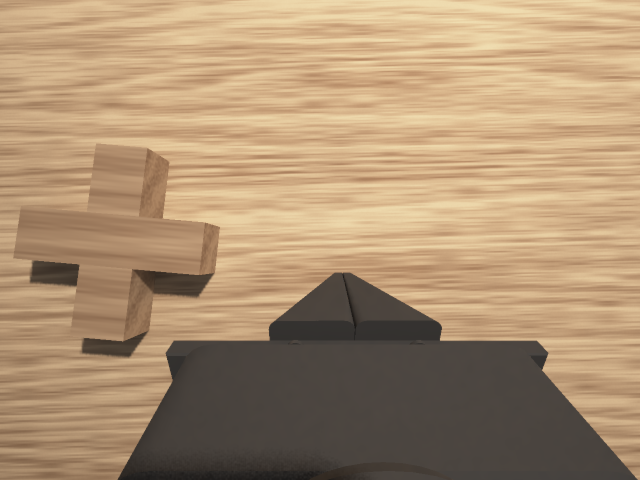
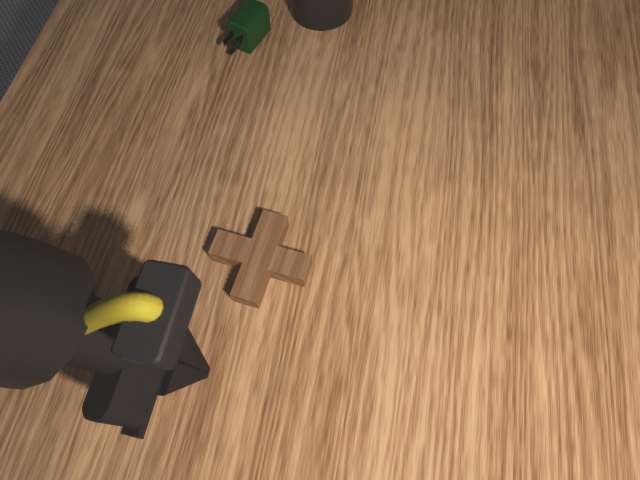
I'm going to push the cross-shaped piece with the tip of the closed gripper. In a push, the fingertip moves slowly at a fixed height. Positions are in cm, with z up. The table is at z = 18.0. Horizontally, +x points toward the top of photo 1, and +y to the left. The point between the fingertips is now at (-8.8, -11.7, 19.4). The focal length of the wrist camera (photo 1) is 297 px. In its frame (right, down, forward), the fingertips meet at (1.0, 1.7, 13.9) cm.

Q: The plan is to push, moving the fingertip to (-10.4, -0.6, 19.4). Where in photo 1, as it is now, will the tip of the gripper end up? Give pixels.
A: (104, 312)

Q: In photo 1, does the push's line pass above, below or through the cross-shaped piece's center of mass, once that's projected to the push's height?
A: Below it

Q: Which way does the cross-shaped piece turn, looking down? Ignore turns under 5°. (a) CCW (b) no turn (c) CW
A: c

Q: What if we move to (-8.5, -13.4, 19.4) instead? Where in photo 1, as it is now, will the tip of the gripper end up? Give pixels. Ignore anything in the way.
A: (378, 271)

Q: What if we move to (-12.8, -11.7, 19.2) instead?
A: (342, 364)

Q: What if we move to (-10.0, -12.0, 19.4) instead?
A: (348, 303)

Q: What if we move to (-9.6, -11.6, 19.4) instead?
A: (338, 295)
